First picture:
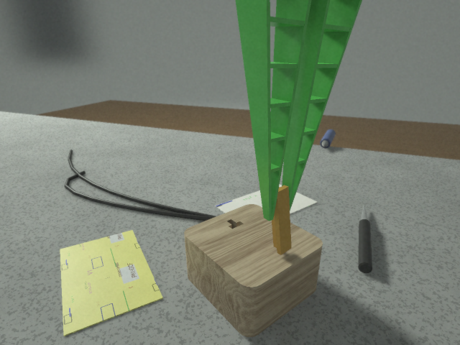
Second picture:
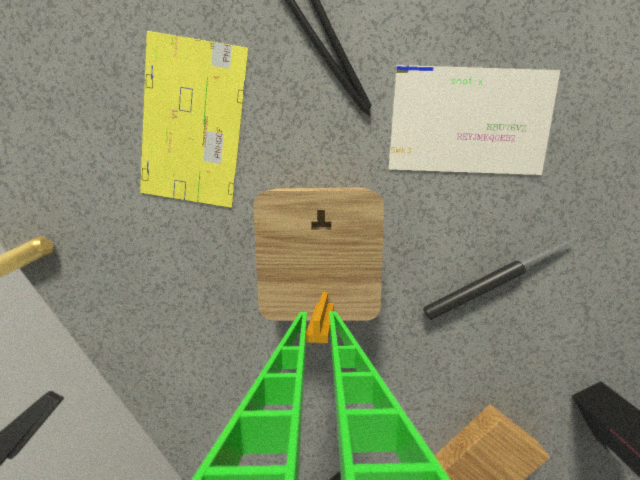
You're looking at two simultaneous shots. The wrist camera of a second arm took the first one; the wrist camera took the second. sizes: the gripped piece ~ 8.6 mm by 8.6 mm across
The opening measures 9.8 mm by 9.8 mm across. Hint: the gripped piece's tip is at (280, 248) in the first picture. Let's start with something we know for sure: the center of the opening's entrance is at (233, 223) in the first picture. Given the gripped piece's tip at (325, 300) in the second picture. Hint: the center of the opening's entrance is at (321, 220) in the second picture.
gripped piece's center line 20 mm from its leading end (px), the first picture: (278, 217)
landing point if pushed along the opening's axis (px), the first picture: (280, 251)
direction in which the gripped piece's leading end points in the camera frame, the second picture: [0.11, -0.12, 0.99]
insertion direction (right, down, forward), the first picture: [0.01, 0.91, 0.41]

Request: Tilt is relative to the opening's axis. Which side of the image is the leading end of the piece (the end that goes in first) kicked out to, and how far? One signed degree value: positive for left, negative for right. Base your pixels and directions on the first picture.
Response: -7°
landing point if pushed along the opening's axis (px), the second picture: (325, 298)
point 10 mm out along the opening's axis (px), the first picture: (233, 209)
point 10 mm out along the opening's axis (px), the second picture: (320, 223)

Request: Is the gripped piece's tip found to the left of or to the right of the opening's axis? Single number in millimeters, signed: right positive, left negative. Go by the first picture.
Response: 29.1

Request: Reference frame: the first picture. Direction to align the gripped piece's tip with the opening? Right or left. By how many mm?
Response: 29.1 mm left

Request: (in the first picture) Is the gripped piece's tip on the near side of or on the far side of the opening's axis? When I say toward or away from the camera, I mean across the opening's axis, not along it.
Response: near side

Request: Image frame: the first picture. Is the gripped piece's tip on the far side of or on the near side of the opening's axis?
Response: near side

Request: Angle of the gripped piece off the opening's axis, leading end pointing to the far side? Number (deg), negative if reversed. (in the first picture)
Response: 0
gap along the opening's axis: 2.0 mm
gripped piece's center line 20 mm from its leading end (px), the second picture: (321, 314)

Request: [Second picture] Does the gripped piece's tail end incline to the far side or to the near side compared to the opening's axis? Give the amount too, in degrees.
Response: 4° to the near side
